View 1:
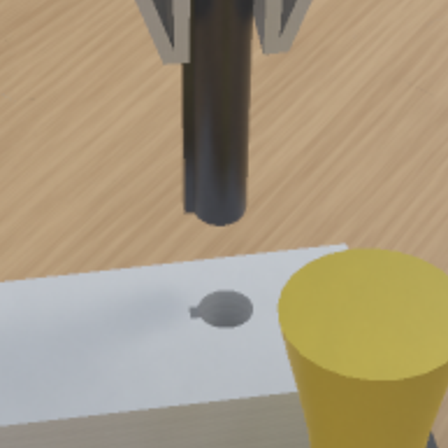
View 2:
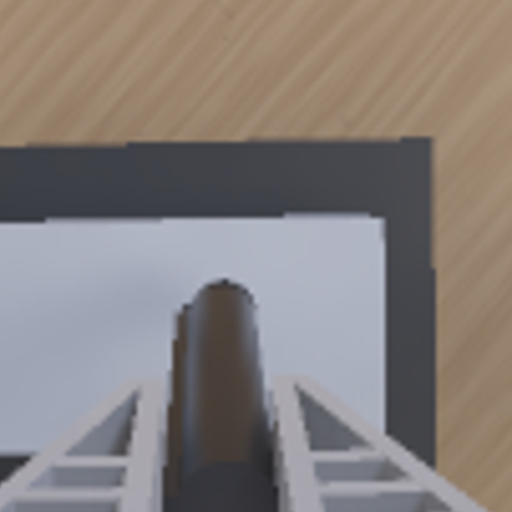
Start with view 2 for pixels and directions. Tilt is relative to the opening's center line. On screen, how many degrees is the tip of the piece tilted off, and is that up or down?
11°, up
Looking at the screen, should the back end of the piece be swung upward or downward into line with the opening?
upward
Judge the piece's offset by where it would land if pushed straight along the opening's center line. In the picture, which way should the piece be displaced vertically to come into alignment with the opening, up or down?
Down
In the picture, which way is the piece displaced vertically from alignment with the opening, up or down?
Up
